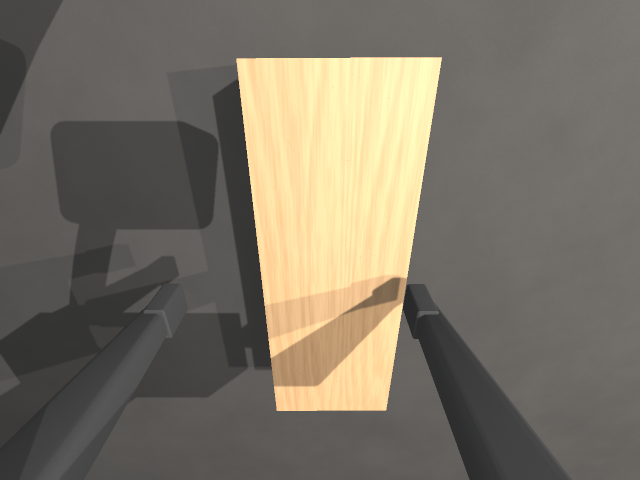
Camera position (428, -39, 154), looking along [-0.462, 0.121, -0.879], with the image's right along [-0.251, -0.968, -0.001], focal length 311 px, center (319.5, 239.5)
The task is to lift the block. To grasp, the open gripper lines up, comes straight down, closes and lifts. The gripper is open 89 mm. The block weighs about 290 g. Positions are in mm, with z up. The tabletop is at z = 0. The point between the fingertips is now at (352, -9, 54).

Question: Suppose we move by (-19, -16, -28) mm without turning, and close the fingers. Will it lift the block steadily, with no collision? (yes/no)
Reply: yes
